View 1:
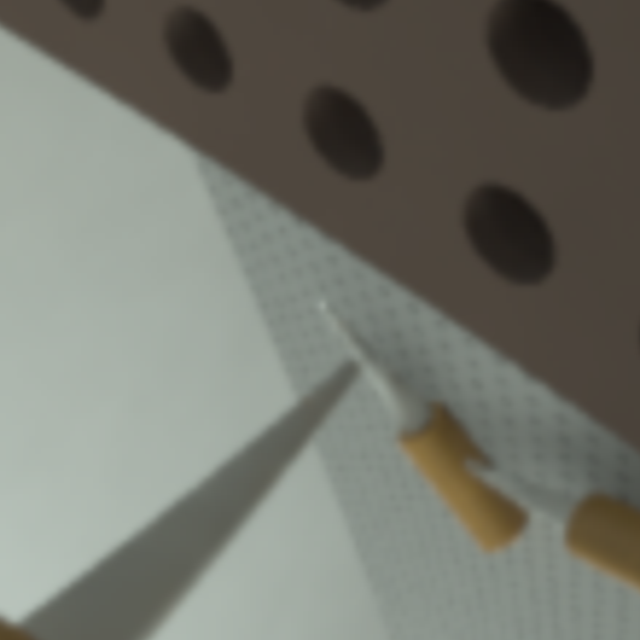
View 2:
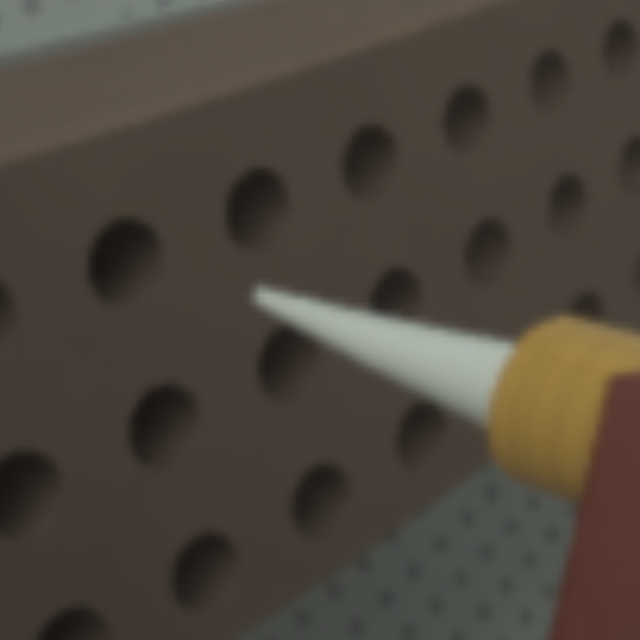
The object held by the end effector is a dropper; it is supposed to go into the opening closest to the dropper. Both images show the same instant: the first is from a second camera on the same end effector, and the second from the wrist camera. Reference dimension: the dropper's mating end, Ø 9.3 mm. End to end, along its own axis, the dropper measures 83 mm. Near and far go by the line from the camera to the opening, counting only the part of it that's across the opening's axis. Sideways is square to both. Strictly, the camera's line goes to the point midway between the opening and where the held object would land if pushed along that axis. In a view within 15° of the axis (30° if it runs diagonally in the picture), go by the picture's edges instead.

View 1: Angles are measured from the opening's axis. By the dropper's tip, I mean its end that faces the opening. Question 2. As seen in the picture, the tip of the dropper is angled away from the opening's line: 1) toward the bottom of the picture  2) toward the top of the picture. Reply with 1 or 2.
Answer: 2

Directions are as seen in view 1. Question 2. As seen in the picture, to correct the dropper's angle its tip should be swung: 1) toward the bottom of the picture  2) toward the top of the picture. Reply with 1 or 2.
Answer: 1

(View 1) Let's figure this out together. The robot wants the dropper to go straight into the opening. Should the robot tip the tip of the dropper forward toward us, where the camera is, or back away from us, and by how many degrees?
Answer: Forward toward us, 5 degrees.

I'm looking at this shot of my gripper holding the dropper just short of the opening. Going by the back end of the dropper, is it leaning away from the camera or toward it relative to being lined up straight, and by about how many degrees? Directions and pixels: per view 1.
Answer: Toward the camera, 5°
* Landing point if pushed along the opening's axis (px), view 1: [504, 234]
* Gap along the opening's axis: 23.3 mm
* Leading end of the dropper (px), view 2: [261, 297]
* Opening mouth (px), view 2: [126, 264]
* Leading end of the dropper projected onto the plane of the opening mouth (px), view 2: [128, 261]
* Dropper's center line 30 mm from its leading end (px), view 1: [136, 589]
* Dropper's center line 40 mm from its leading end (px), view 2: [535, 397]
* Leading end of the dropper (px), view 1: [354, 367]
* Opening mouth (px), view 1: [508, 235]
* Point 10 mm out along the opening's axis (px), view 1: [448, 289]
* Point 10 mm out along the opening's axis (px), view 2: [179, 279]
